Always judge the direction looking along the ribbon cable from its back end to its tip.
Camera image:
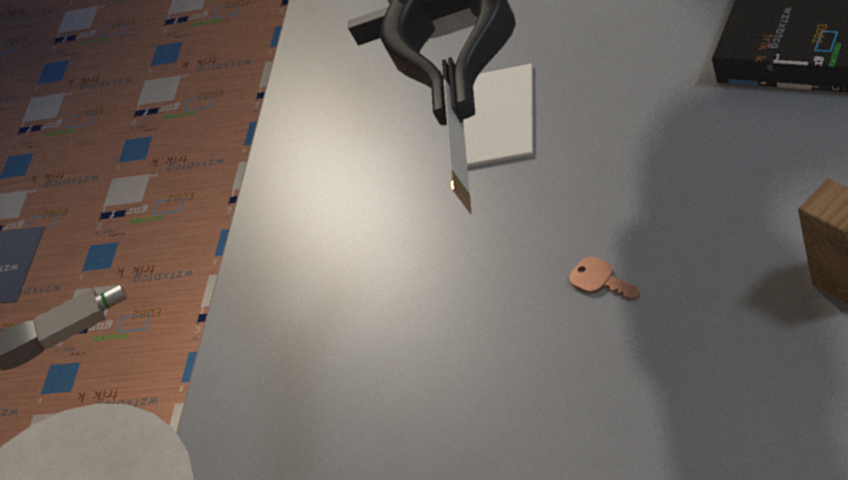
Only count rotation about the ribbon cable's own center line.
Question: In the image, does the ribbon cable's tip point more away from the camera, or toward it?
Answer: toward

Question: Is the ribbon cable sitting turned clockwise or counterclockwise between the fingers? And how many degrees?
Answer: clockwise, 5°
